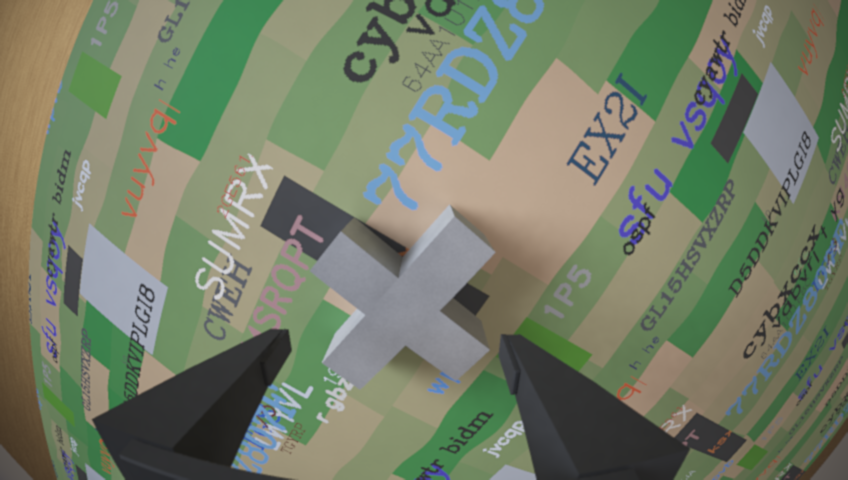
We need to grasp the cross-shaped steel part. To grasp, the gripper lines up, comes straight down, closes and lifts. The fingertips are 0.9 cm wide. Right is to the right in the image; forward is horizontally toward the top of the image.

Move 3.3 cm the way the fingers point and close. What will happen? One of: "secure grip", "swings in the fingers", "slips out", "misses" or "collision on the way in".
secure grip
